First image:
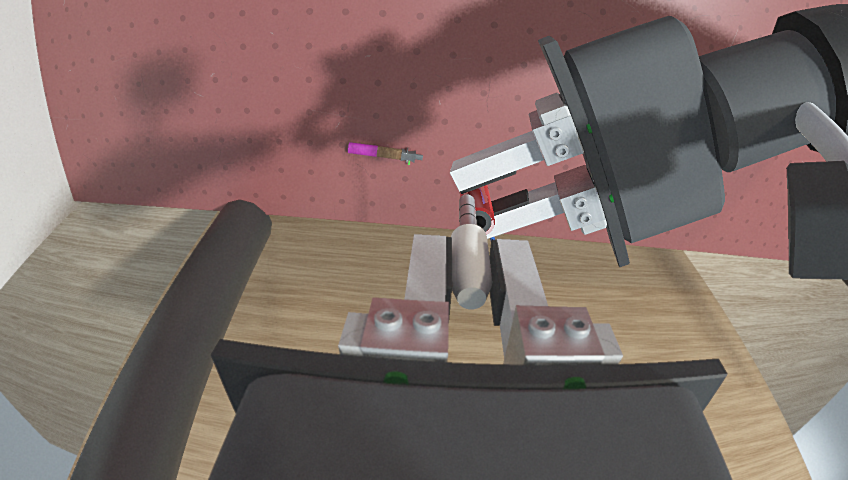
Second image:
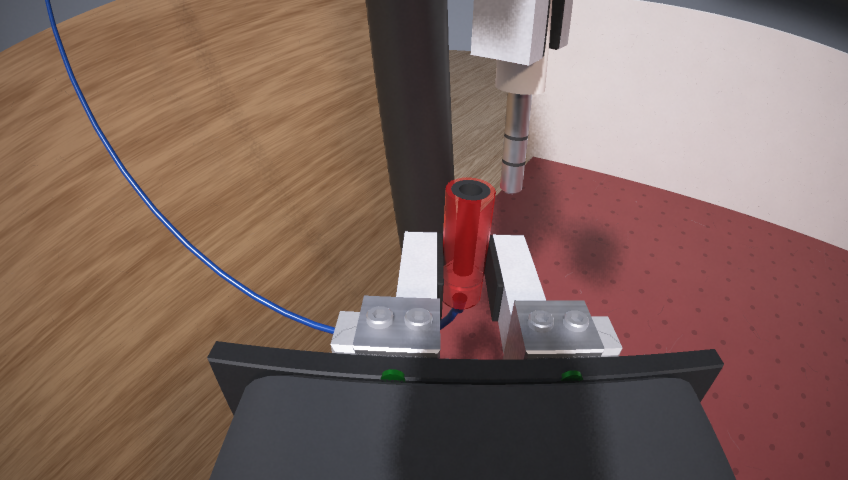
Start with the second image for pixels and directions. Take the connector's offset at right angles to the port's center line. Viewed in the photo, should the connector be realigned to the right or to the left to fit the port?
Left
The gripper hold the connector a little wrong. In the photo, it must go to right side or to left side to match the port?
Left side
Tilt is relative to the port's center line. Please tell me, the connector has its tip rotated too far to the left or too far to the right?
Too far to the right.
